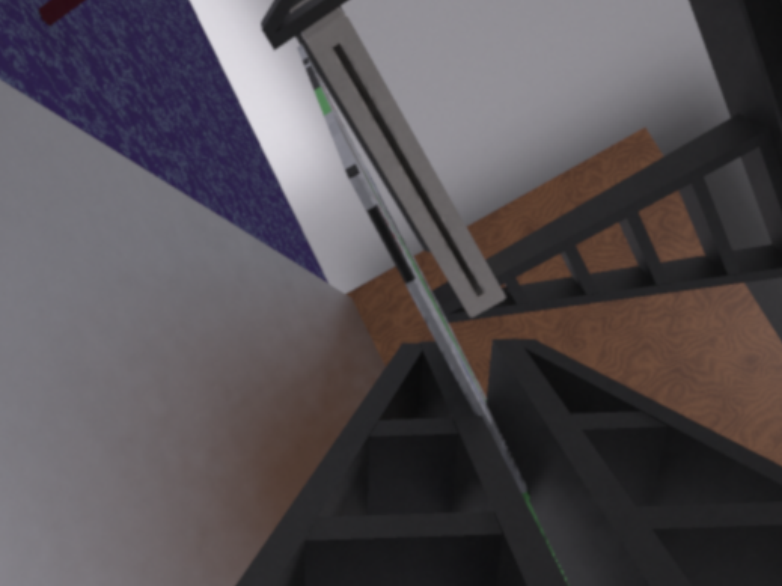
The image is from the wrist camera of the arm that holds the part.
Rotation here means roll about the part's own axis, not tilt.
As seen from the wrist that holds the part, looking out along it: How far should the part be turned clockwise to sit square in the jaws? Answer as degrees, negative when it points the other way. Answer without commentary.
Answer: 28
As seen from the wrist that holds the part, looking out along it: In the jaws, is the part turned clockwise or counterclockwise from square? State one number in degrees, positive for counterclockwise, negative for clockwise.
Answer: 28
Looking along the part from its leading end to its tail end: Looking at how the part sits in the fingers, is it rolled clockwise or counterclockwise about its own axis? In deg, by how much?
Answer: Clockwise, 28°
